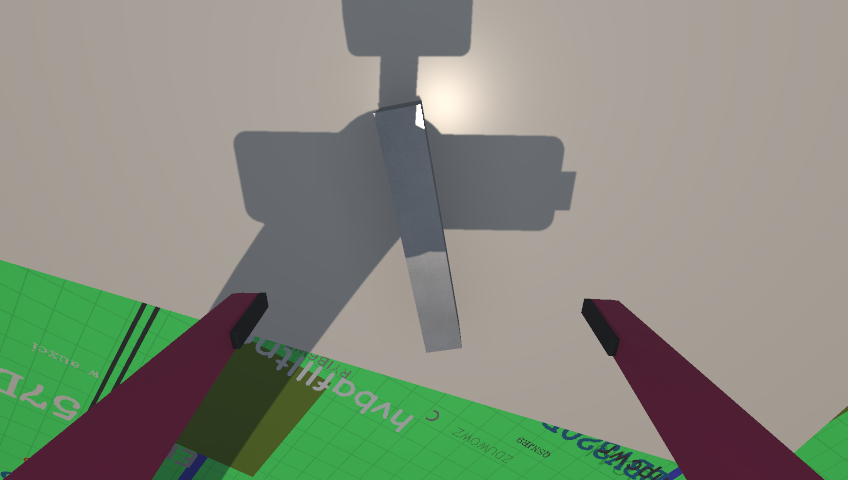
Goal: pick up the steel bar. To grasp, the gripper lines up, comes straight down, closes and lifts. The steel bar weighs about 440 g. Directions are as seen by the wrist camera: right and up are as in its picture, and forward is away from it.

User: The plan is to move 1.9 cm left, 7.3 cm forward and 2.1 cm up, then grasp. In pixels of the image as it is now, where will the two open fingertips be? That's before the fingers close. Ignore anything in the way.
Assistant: (289, 232) and (480, 235)

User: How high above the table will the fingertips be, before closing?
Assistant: 1.0 cm

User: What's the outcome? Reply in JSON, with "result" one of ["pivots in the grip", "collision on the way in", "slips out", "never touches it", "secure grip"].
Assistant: {"result": "secure grip"}

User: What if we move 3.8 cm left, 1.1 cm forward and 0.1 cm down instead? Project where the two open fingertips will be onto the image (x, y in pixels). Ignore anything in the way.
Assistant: (164, 297) and (450, 302)

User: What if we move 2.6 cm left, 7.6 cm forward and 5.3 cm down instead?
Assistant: (278, 382) and (467, 385)

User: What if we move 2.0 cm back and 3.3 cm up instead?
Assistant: (235, 178) and (615, 184)
